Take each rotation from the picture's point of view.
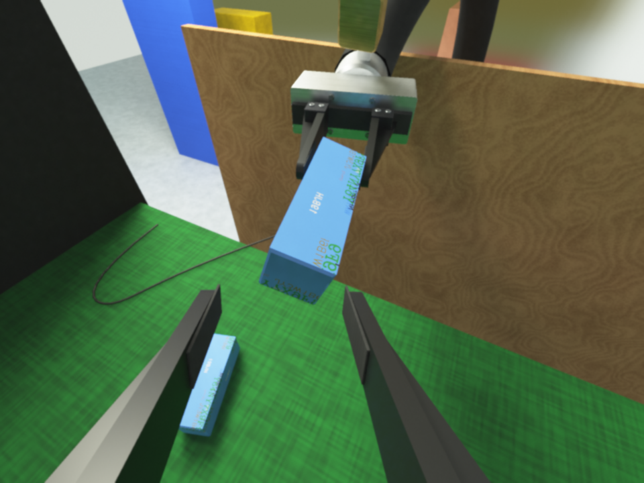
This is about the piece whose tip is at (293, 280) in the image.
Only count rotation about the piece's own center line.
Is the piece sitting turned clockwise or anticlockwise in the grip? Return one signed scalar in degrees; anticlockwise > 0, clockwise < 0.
-19
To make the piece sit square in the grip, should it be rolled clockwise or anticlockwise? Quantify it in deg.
Anticlockwise, 19°
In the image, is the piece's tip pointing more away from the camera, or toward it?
Toward
